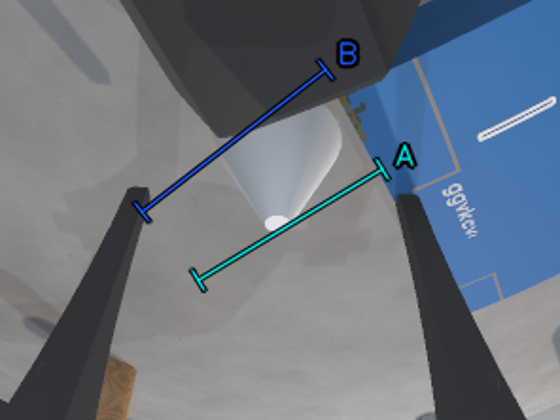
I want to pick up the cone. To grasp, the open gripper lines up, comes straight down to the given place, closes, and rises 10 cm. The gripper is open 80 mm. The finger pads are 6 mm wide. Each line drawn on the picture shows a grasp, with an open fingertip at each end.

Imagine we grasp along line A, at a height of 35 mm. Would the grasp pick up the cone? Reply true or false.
false
